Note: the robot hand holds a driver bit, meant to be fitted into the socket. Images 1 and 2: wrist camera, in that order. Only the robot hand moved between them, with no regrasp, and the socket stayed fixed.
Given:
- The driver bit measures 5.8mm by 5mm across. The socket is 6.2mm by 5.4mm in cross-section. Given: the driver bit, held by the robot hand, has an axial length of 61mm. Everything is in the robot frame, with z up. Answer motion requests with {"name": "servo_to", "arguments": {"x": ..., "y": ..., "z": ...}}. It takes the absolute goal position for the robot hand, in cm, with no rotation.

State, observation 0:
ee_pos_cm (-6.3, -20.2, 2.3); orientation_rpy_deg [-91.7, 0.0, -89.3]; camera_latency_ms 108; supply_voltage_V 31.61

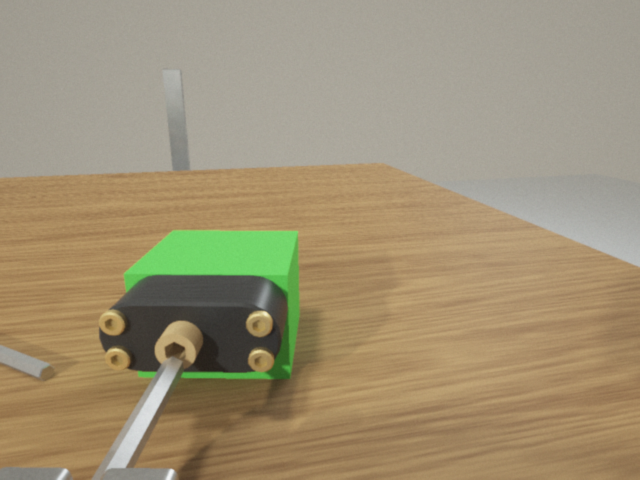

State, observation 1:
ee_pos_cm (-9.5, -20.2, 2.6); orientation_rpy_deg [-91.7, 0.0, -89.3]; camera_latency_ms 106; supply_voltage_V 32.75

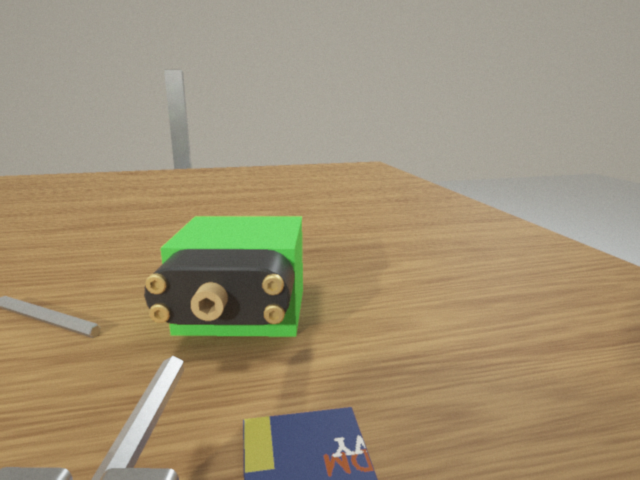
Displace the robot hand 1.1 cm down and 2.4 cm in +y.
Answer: {"name": "servo_to", "arguments": {"x": -9.5, "y": -17.8, "z": 1.5}}
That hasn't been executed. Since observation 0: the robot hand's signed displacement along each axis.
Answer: (-3.2, 0.0, 0.3)
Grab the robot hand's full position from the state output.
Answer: (-9.5, -20.2, 2.6)
